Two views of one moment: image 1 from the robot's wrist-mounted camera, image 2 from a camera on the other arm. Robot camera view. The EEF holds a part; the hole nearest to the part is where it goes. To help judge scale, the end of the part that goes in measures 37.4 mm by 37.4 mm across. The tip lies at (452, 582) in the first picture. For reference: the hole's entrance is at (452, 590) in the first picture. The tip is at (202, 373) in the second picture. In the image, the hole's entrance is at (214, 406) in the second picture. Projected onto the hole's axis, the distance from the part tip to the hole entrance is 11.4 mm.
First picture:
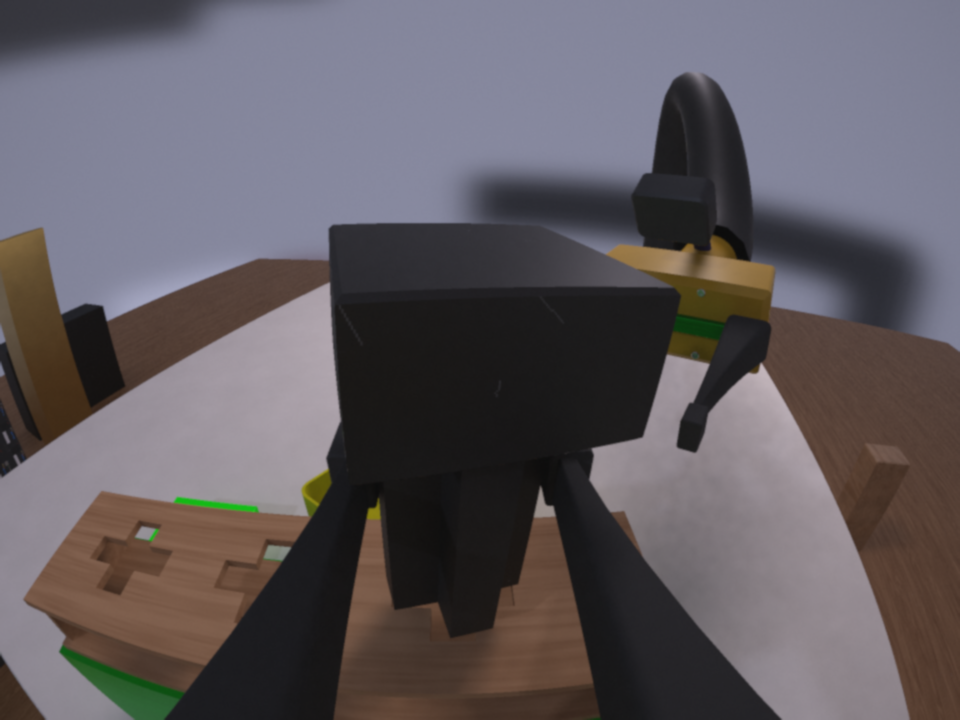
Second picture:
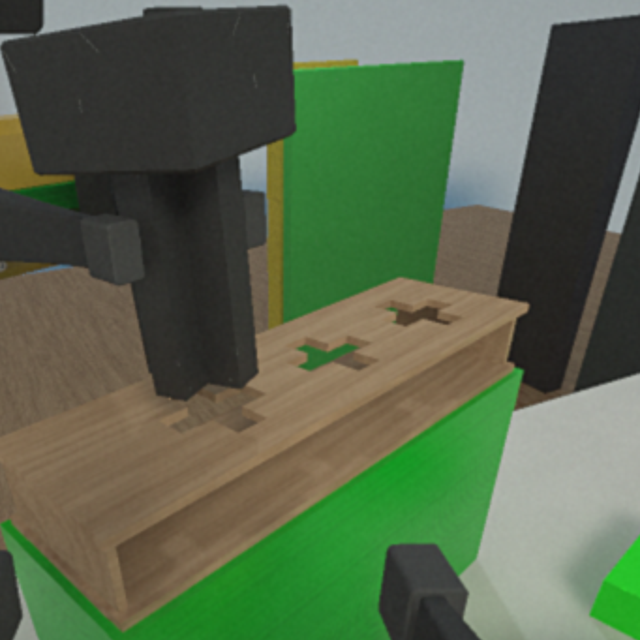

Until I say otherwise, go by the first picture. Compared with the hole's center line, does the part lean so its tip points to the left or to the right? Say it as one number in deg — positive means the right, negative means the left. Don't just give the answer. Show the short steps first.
Tip at (452, 582)
50 mm back along its center line: (461, 452)
If it were straight, that would be at (446, 449)
The difference has a component of 14.3 px to the right
At about 4.41 px/mm, that's 14.3 / 4.41 = 3.2 mm
Its top leans asin(3.2 / 50) = 4° that way, so its tip points to the left
So: -4
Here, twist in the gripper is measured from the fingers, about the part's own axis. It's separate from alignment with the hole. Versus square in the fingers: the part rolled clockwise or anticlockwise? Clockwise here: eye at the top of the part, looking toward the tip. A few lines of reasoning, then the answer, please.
Across its tip, its midline runs from (390, 593) to (510, 569)
Square in the fingers, that would run from (389, 579) to (514, 582)
So it's rolled about 16° anticlockwise
So: anticlockwise
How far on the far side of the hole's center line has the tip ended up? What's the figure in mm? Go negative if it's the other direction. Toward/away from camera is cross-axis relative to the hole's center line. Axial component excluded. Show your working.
The first picture: tip at (452, 582), hole at (452, 590)
The second picture: tip at (202, 373), hole at (214, 406)
Let g be the gap along the axis, d the offset away from the first picture's camera, and s the offset to the right in the first picture
s ≈ 0.0 mm
In the first picture it looks 2.7 mm out along the axis: 0.58 g + 0.81 d = 2.7
In the second picture it looks 11.8 mm out along the axis: 0.89 g - 0.35 d - 0.31 s = 11.8
Solving: g = 11.4 mm, d = -4.8 mm
So: -4.8
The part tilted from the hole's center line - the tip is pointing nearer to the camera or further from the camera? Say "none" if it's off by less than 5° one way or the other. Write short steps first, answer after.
If it were straight, the part would be seen about 37° from end-on
It's seen about 36° from end-on
Its top leans 37 - 36 = 1° nearer to the camera, so its tip points further from the camera
So: none
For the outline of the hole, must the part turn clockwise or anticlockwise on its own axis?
clockwise
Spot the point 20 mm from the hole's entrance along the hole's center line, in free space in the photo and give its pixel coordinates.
(450, 552)
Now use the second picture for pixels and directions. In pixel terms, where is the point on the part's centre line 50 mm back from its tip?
(179, 219)
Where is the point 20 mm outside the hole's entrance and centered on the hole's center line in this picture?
(210, 352)
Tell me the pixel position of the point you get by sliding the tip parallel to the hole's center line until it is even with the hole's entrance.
(204, 402)
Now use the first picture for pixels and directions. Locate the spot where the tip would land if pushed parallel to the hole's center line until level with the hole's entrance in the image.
(453, 603)
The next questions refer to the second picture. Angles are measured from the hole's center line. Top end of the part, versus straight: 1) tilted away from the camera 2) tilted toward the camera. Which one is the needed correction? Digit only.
1
